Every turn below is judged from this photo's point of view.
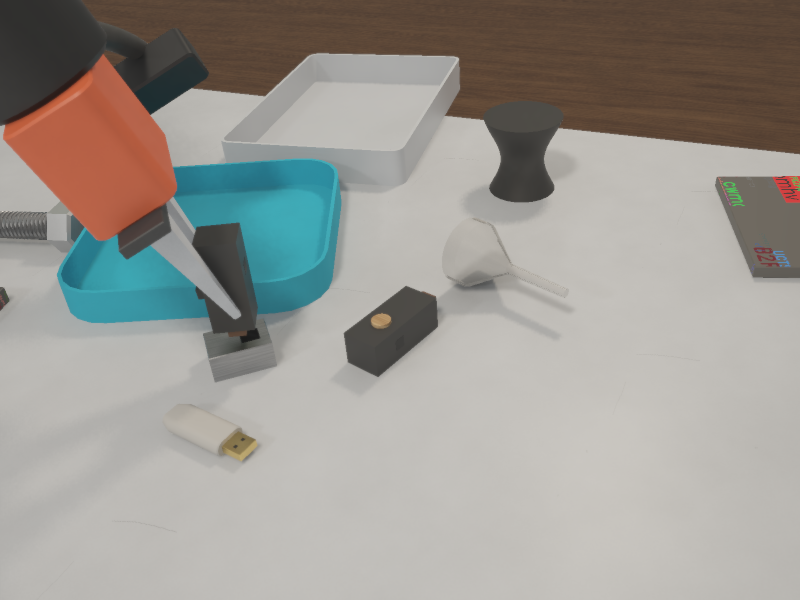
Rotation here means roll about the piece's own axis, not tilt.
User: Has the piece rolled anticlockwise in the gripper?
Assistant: No
